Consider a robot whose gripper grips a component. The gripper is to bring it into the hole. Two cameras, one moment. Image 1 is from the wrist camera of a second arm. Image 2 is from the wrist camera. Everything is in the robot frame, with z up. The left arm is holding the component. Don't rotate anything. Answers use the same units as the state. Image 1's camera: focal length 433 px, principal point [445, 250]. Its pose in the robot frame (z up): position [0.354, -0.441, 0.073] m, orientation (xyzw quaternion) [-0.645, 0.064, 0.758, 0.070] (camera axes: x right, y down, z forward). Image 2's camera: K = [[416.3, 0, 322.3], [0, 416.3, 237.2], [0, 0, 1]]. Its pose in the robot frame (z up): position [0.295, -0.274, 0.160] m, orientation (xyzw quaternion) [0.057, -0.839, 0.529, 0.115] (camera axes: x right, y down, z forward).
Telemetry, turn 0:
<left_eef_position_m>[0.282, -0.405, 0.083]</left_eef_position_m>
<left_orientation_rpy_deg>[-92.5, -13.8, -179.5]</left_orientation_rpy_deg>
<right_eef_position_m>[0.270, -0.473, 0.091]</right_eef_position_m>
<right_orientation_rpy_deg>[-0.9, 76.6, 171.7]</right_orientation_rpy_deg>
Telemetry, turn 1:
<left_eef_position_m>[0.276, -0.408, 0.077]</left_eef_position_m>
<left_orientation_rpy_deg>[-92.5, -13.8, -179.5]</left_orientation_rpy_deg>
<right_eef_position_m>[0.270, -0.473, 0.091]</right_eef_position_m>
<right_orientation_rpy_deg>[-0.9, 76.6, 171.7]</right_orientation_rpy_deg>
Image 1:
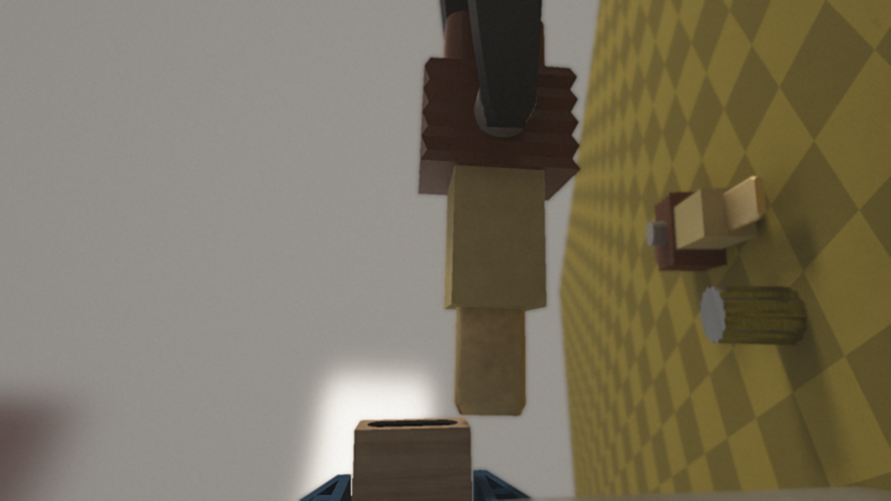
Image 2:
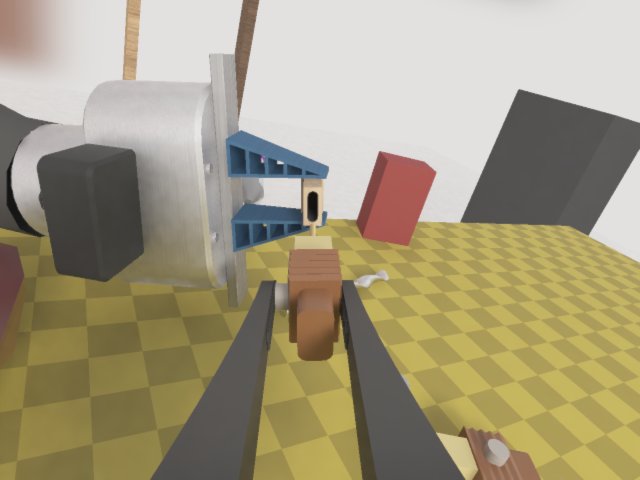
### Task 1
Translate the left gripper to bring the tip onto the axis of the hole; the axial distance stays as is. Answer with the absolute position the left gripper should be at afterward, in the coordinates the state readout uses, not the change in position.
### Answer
[0.279, -0.408, 0.090]
